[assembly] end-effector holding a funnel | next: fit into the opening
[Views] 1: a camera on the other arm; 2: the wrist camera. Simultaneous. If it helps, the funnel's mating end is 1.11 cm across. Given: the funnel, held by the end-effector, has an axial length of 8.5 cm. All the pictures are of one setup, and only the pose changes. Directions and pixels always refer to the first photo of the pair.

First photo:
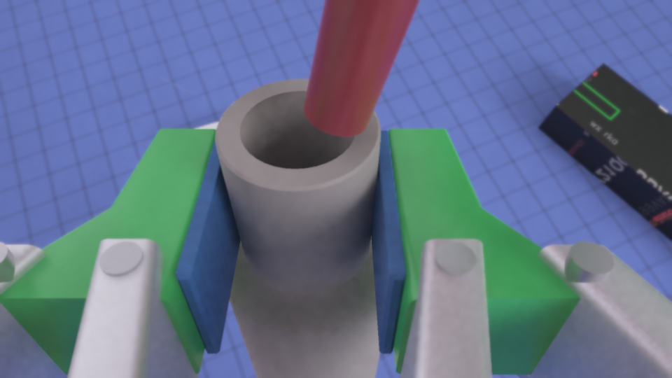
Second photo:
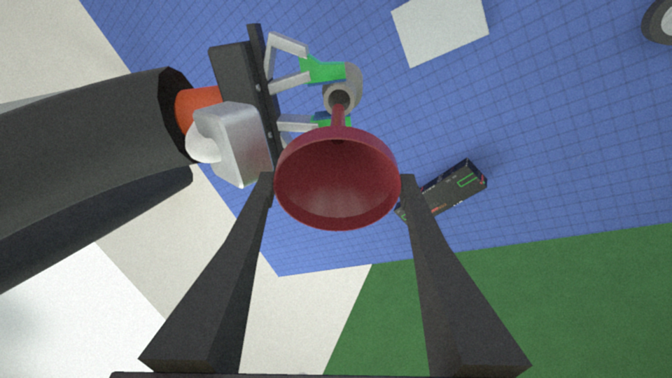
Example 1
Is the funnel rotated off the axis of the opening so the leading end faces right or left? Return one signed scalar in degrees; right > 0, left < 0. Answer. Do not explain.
-14

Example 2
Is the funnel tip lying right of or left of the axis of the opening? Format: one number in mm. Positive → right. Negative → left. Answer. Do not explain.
5.2

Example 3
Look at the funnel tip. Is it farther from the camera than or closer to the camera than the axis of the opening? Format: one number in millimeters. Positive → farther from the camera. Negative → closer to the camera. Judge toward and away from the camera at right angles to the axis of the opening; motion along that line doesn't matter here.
-1.4

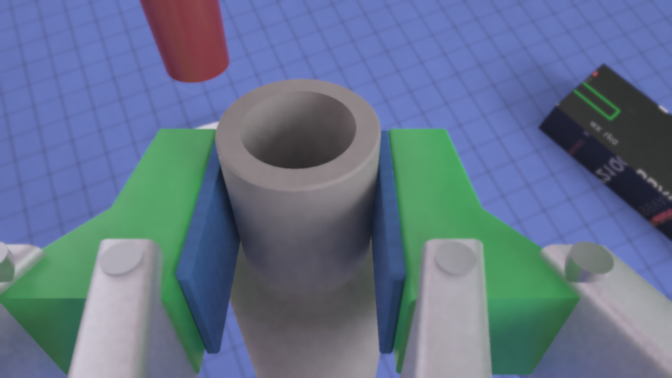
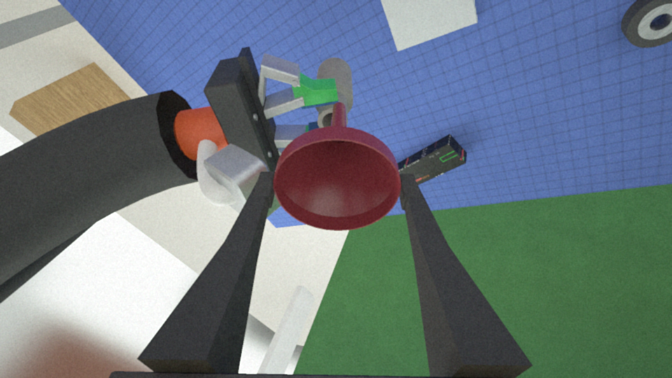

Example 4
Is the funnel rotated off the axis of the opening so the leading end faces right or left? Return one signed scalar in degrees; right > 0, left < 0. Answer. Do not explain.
1

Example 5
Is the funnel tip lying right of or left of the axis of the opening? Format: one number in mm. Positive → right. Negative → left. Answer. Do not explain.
-12.2

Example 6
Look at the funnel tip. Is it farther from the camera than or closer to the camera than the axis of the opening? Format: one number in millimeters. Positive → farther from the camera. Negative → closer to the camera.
10.1

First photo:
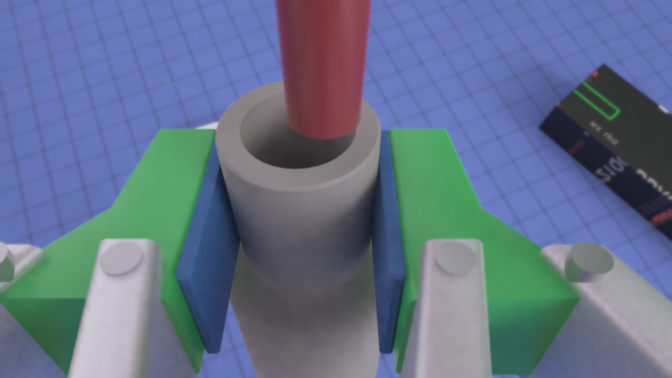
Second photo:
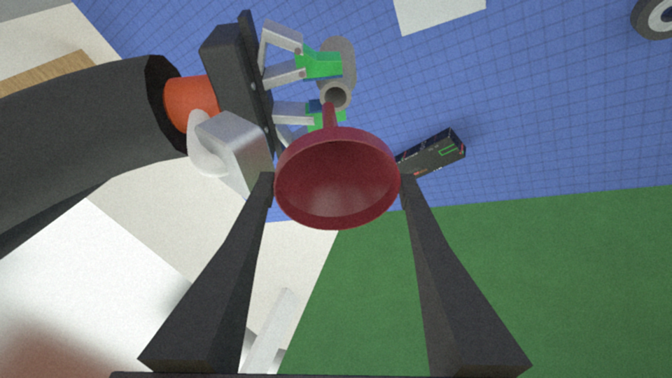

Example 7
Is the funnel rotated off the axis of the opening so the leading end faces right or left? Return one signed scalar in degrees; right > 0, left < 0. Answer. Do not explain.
-1

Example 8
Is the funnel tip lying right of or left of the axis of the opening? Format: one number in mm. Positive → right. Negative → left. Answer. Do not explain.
3.3

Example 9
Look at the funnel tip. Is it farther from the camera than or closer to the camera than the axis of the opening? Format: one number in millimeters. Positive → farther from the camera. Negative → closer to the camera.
-5.8

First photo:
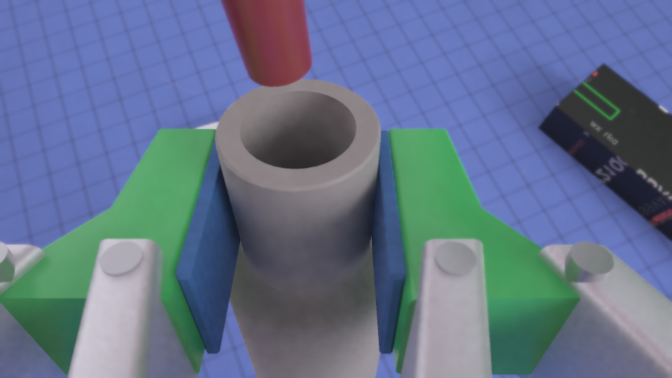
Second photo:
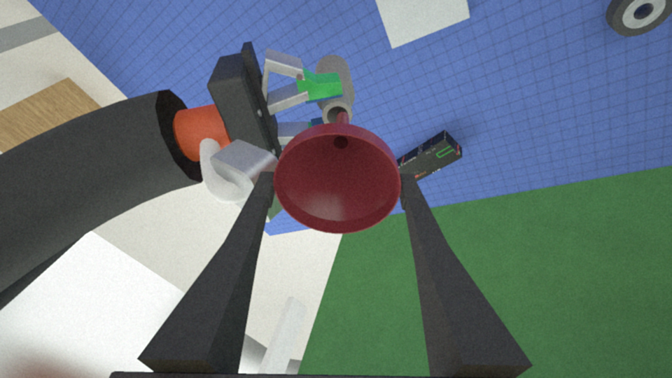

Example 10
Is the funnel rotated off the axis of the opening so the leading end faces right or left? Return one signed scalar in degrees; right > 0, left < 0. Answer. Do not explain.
6

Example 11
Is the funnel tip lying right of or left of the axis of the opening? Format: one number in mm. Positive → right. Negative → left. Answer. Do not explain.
-1.8

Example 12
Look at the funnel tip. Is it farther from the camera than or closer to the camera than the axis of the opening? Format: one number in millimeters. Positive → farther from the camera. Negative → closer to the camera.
4.2

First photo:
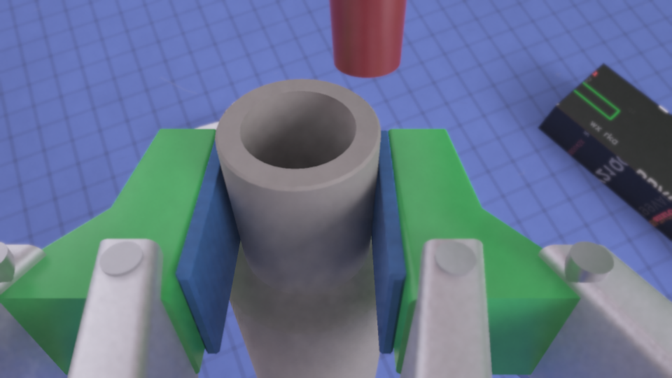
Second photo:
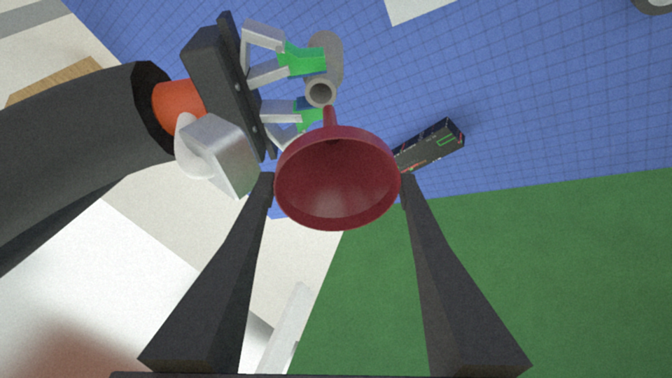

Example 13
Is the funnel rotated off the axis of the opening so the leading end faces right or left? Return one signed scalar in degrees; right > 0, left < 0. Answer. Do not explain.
2

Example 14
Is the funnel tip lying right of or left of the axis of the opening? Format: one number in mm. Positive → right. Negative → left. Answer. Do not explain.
9.4

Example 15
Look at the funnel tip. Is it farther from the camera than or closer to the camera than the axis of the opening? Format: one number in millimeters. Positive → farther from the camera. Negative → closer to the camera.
4.3
